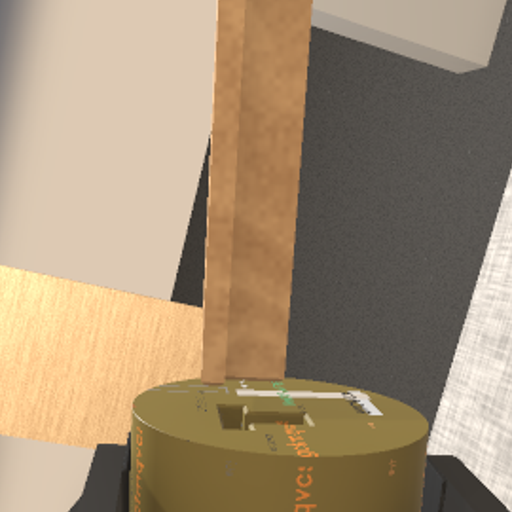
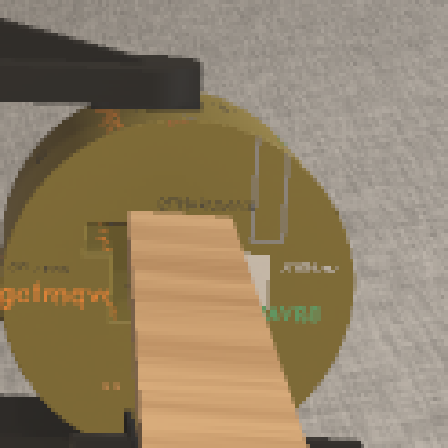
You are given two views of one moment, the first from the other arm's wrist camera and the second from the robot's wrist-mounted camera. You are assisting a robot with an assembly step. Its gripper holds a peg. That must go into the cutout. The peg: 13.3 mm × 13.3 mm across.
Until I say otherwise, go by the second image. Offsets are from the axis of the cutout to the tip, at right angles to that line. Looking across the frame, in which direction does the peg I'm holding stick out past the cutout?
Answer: To the right.
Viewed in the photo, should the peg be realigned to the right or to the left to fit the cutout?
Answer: Left
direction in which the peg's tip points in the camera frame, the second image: [0.09, -0.25, 0.96]
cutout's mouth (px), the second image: (135, 274)
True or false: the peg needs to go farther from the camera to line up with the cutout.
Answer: True
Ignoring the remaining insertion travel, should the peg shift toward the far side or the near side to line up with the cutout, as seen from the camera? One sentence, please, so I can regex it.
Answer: It should shift toward the far side.
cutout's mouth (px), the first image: (264, 417)
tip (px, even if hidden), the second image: (175, 261)
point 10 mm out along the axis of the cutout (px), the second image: (142, 297)
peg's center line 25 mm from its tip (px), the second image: (186, 323)
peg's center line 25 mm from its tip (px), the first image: (250, 222)
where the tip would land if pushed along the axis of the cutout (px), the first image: (239, 408)
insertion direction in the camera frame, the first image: [-0.03, 0.98, 0.18]
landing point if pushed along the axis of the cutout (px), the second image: (171, 249)
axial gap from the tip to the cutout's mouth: 5 mm
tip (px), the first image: (241, 376)
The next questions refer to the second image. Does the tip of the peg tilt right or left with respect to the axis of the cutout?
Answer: right
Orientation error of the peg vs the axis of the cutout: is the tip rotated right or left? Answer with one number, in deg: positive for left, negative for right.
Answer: -4
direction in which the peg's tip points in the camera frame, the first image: [-0.03, 0.97, 0.24]
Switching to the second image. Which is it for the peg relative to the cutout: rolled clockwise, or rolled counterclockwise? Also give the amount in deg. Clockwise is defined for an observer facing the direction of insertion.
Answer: 2° clockwise
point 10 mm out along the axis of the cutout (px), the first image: (268, 355)
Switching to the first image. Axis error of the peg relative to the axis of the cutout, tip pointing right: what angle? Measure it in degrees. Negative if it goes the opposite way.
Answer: -1
